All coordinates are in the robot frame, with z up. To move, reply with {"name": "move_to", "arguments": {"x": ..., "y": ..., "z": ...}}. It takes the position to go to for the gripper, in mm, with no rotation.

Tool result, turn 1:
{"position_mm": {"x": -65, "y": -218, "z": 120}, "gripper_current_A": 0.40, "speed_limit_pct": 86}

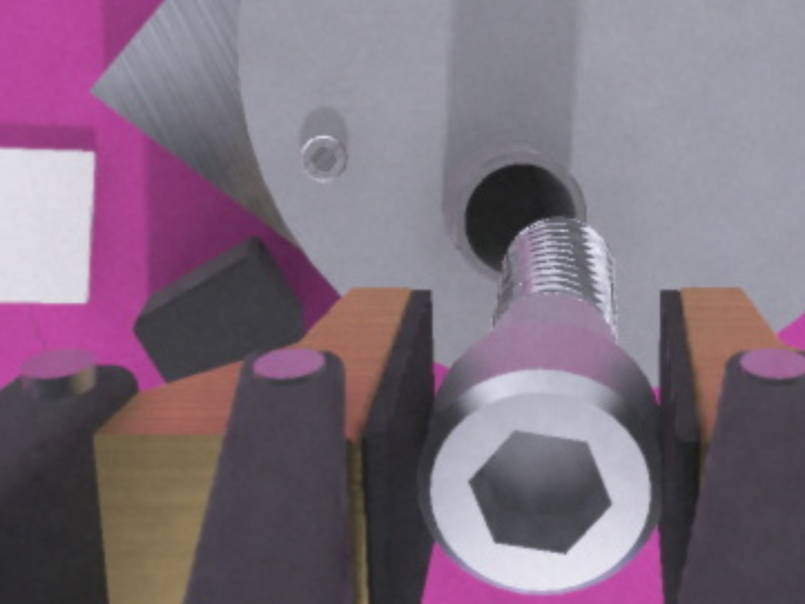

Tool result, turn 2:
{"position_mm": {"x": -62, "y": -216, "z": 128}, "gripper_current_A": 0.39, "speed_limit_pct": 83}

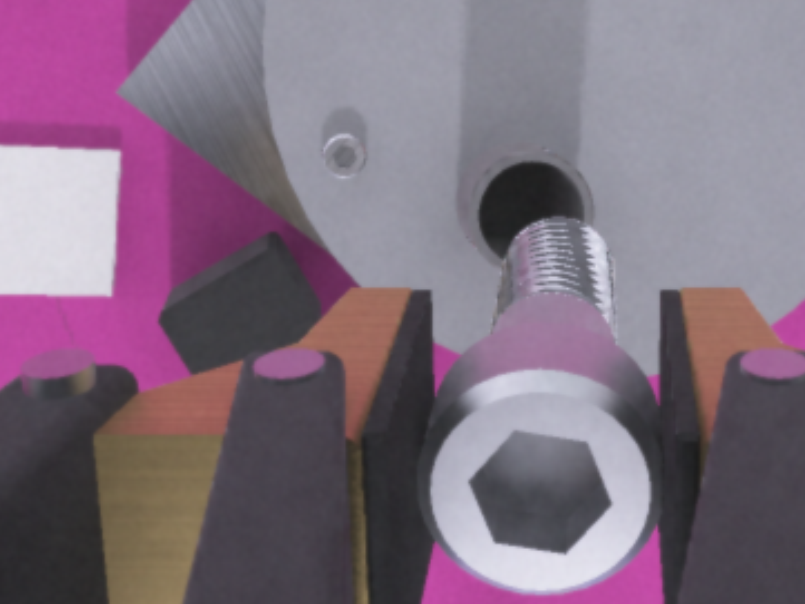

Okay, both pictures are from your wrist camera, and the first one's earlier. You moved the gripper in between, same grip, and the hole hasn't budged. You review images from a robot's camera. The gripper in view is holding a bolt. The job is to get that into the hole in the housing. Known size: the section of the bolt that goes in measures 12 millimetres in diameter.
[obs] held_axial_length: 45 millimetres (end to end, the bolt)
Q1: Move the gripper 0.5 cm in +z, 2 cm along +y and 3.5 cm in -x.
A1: {"name": "move_to", "arguments": {"x": -97, "y": -196, "z": 133}}
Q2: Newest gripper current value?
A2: 0.39 A
